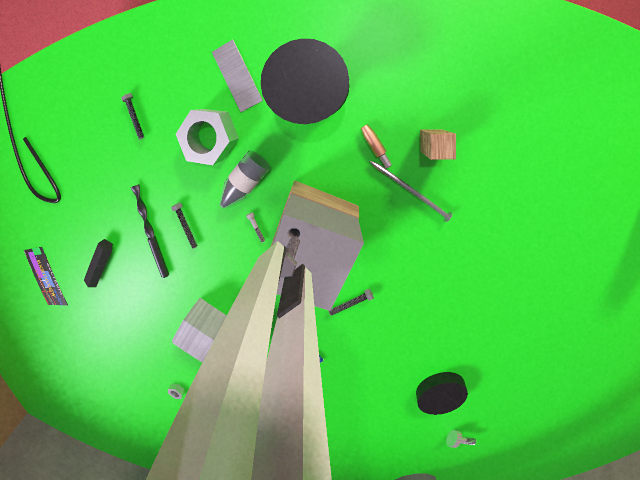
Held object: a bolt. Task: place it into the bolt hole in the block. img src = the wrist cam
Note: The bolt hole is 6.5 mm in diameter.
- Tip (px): [294, 241]
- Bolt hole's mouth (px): [294, 234]
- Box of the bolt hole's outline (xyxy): [288, 228, 300, 239]
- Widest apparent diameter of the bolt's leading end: 10 px
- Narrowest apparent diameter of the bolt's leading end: 10 px
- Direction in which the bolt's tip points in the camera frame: [0.04, -0.27, 0.96]
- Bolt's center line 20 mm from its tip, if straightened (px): [291, 258]
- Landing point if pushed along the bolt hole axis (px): [296, 234]
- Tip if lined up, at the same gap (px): [293, 240]
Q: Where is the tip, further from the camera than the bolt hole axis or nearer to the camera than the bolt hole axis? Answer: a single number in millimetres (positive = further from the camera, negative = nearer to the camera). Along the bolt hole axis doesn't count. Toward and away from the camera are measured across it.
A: 0.2
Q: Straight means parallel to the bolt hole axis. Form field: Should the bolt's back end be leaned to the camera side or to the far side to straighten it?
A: The back end should be leaned 9° to the far side.
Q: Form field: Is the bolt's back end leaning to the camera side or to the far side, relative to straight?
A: The back end leans 9° to the camera side.
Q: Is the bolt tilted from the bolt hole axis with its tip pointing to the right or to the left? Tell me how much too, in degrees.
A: 3° right
